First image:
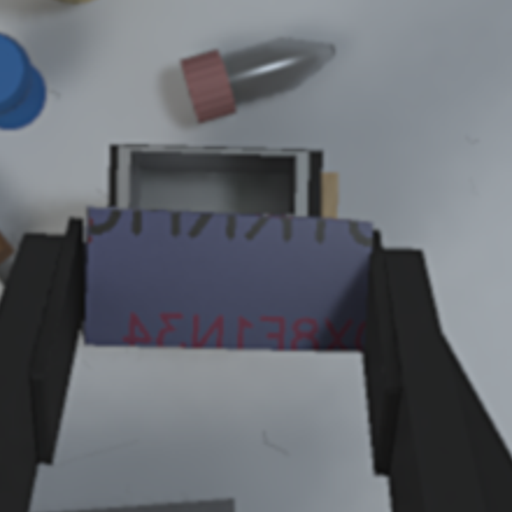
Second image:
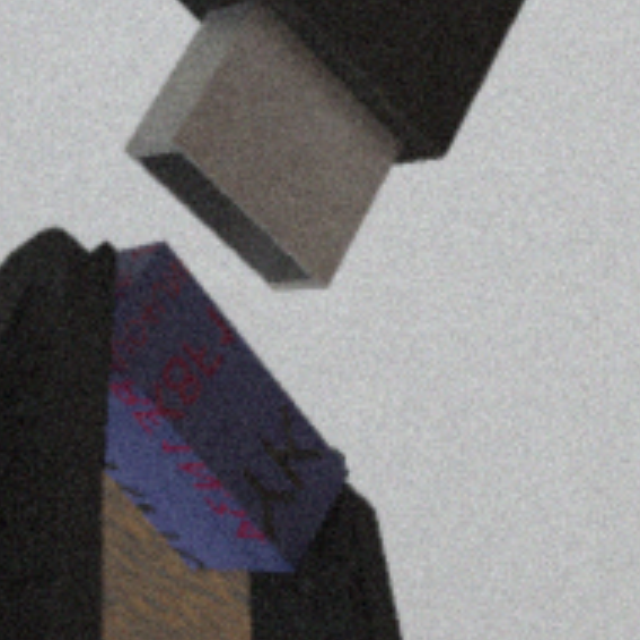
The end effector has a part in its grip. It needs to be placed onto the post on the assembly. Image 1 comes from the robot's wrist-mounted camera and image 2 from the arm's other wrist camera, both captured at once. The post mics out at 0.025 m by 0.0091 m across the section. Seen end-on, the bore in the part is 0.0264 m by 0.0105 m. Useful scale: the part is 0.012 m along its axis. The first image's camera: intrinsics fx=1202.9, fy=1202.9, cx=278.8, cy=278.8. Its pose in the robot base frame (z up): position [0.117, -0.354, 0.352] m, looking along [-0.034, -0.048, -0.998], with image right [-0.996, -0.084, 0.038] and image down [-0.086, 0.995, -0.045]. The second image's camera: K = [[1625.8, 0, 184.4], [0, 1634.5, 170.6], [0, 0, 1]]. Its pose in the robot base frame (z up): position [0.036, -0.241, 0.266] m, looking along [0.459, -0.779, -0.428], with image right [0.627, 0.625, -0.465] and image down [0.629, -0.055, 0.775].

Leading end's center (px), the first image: [215, 274]
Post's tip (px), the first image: [213, 182]
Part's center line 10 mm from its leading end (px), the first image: [228, 281]
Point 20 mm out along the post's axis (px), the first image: [210, 161]
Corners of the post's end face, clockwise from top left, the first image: [118, 145], [308, 151], [306, 219], [116, 214]
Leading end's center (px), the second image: [210, 364]
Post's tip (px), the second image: [226, 219]
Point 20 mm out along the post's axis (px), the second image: [136, 376]
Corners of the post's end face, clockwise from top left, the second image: [122, 149], [172, 140], [327, 288], [274, 291]
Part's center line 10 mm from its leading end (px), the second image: [157, 443]
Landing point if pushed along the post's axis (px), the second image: [298, 204]
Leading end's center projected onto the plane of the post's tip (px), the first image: [217, 281]
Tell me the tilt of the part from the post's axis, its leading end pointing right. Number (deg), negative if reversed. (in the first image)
-9
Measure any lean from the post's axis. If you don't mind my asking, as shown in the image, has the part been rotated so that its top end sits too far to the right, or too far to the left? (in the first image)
Its top end sits 9° too far to the right.
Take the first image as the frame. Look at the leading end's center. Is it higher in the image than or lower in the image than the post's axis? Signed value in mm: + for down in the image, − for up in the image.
13.0
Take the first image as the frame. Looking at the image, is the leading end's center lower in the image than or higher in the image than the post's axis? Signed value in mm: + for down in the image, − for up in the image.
13.0
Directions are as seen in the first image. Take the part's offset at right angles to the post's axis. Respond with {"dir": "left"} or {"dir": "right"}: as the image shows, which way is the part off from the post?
{"dir": "right"}
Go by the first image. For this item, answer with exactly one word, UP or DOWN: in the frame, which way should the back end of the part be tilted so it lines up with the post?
UP
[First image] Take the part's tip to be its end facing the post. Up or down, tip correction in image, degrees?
Down 7°
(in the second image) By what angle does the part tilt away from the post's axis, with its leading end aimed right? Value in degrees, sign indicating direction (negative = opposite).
4
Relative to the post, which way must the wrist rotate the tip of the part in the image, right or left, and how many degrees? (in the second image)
Left, 4 degrees
